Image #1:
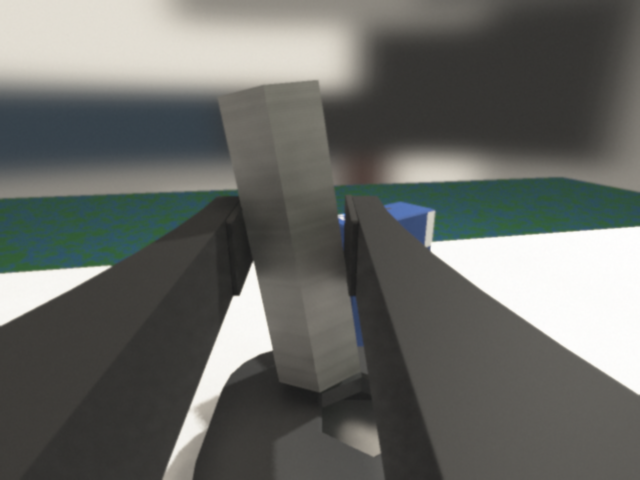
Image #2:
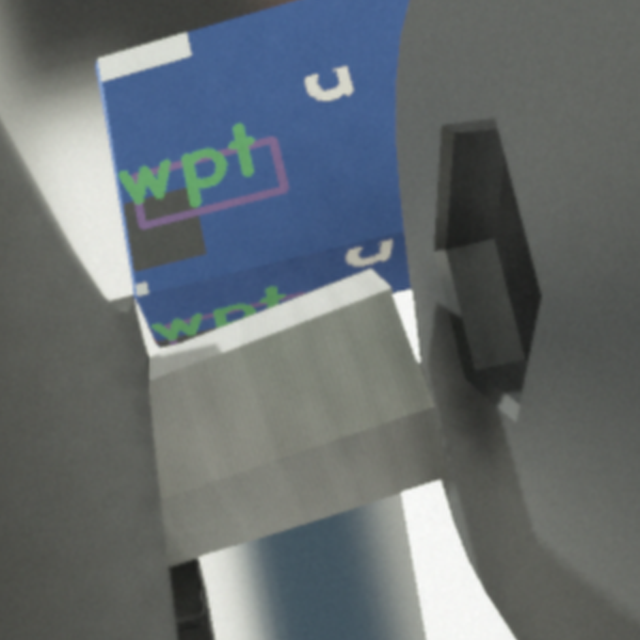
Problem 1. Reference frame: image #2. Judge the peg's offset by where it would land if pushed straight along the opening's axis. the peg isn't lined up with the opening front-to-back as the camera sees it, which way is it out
back, away from the camera
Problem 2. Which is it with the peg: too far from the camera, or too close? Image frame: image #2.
Too far from the camera, 14.7 mm.
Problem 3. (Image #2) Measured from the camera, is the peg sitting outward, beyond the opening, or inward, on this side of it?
Outward
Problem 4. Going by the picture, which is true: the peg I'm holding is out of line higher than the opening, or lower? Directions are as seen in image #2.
lower
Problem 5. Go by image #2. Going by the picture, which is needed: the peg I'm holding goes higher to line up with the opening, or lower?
higher
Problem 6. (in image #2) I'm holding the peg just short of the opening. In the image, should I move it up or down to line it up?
up
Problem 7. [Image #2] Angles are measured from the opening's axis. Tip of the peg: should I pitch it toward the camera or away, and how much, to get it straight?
Away, 5°
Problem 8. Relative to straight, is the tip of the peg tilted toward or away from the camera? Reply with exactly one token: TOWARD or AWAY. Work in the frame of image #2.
TOWARD
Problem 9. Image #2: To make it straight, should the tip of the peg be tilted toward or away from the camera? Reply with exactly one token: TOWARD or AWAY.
AWAY
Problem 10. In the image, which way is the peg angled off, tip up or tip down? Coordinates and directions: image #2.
Tip up
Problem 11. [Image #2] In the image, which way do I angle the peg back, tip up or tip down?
Tip down
